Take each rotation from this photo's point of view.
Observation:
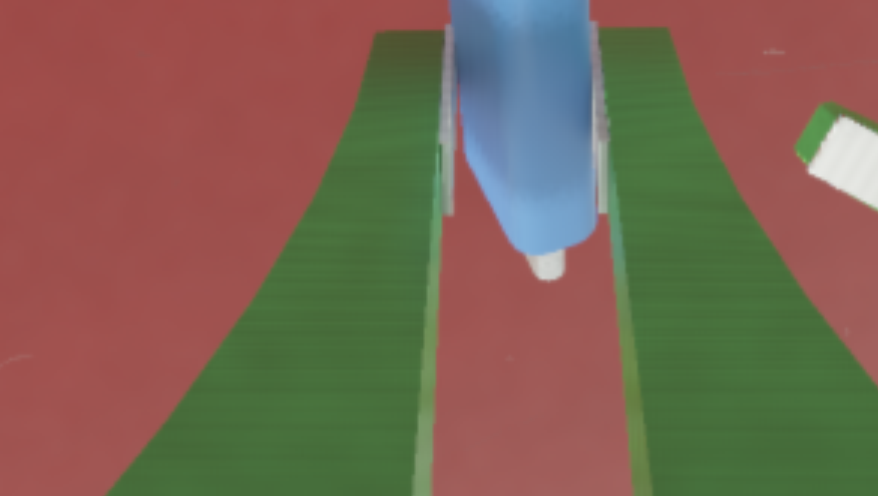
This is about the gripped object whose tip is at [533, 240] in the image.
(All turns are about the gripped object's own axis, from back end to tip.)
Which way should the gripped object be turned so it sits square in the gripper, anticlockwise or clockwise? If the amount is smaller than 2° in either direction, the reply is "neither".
clockwise
